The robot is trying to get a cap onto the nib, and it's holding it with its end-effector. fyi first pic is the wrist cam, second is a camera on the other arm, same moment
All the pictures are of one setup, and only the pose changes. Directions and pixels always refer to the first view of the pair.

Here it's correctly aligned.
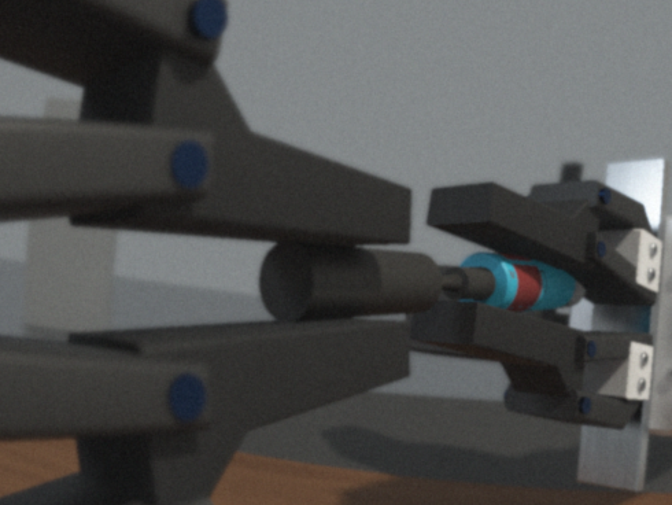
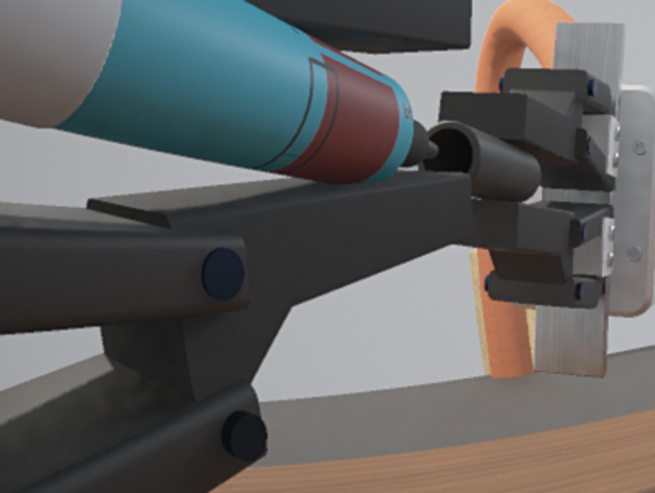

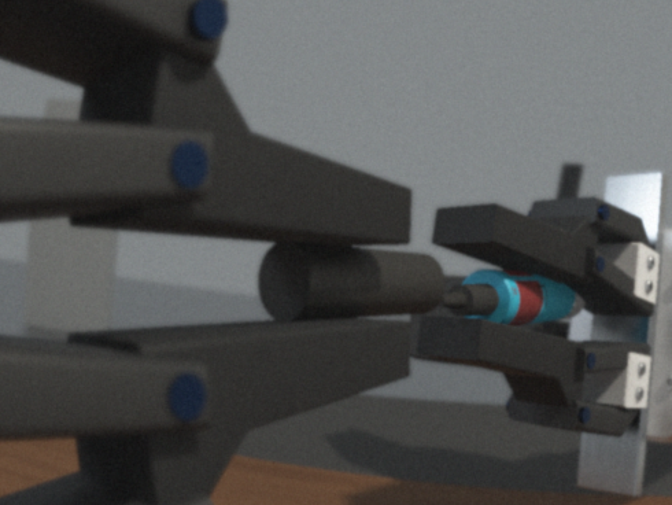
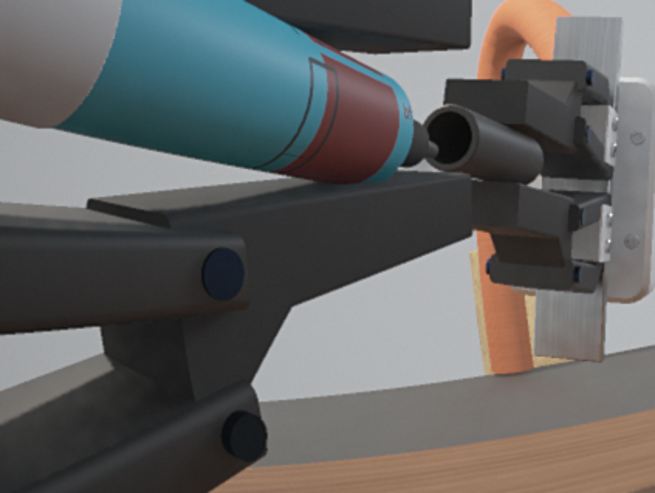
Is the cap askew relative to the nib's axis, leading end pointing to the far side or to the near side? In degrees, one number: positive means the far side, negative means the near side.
-2

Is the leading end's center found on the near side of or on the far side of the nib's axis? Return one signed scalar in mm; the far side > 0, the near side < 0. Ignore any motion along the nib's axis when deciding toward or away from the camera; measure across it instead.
-3

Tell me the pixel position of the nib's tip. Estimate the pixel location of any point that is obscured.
(440, 301)

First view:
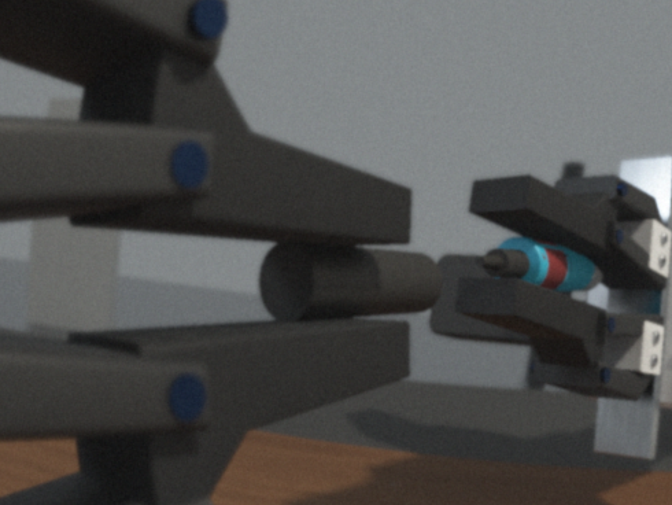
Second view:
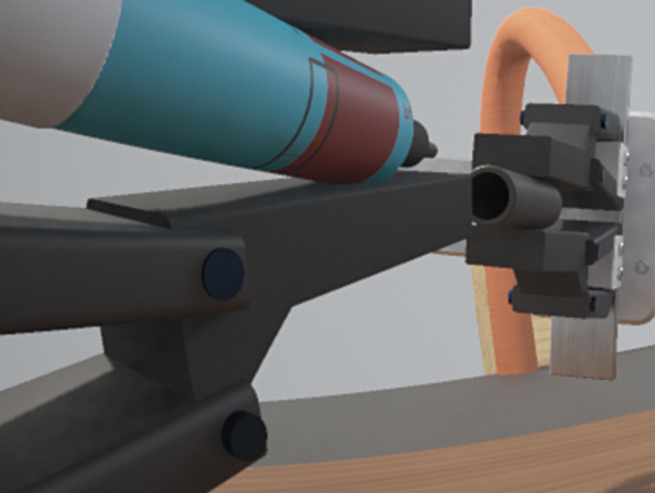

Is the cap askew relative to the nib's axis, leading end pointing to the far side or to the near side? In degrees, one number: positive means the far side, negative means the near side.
0

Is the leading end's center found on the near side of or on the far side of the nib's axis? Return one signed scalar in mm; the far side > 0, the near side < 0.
0

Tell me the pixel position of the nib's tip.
(480, 261)

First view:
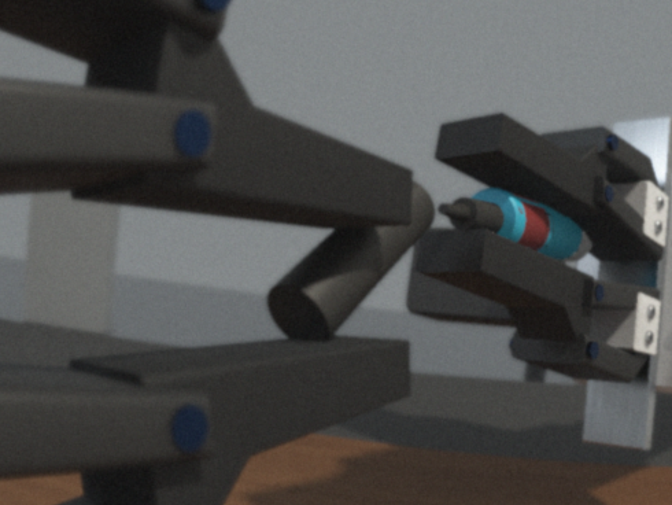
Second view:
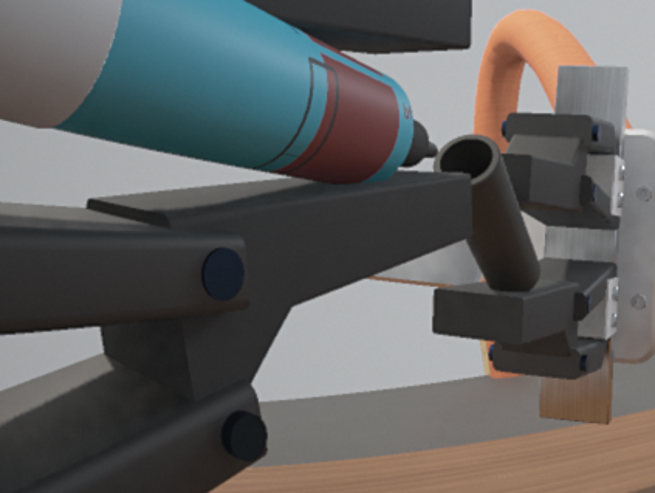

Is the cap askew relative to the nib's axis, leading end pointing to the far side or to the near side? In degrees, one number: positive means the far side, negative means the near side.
9

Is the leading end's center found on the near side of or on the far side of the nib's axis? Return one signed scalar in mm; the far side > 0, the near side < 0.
2

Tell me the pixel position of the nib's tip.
(442, 208)

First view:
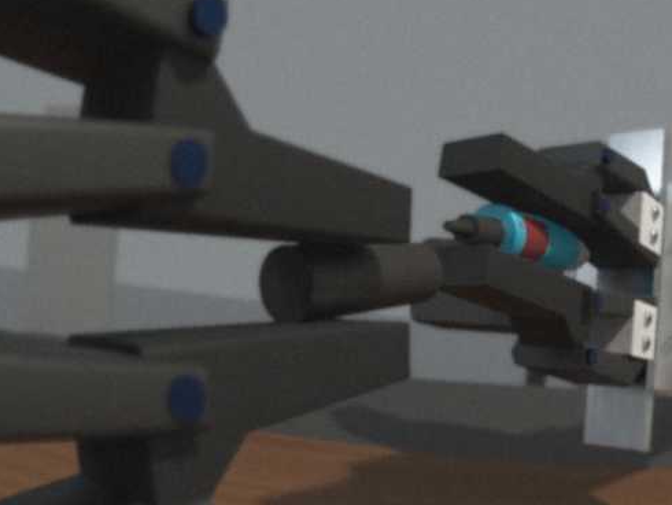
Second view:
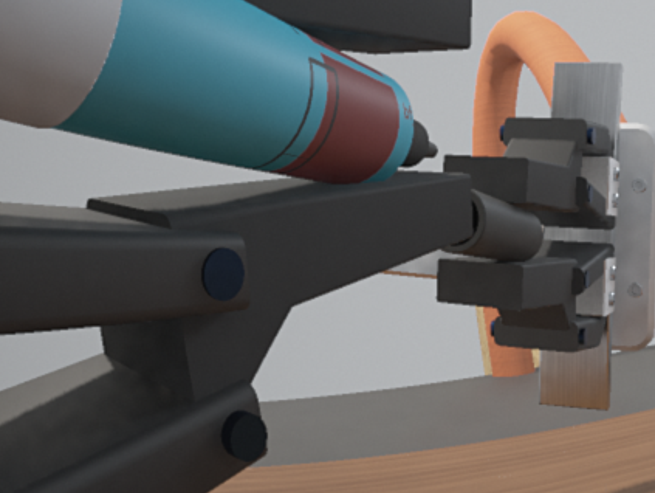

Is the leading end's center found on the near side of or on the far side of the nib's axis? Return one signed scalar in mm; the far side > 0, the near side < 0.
-1

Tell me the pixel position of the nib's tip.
(447, 225)

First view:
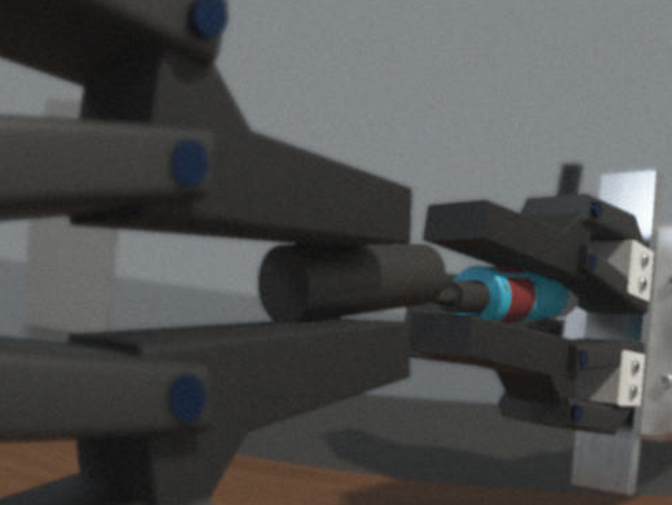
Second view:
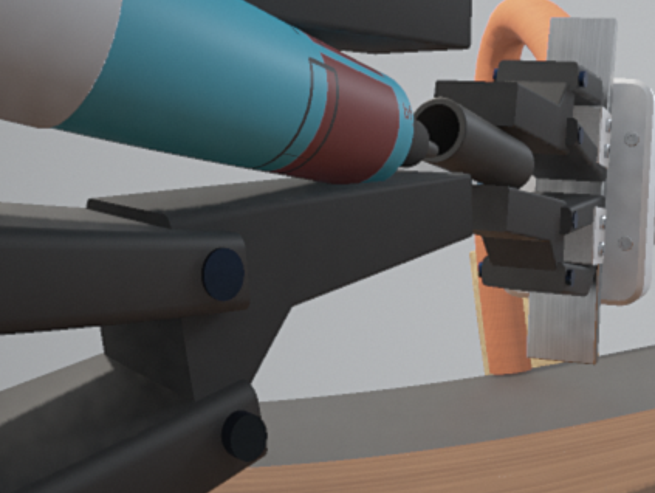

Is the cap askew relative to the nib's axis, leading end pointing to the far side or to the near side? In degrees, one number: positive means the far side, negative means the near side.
-3

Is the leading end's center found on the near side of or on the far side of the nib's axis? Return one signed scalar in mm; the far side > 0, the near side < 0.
-5

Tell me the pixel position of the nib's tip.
(430, 297)
